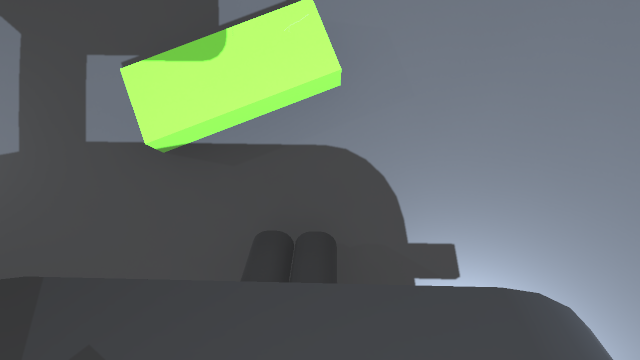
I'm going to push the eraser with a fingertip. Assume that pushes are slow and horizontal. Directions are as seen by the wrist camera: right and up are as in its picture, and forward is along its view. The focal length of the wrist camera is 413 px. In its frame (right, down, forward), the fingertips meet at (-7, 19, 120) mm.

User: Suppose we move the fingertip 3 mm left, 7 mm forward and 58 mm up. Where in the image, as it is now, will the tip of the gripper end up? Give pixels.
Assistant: (285, 51)

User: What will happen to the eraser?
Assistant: It slides, and turns counterclockwise by about 35° (seen from above).

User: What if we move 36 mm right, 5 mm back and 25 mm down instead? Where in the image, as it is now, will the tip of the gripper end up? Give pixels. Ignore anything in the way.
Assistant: (423, 337)
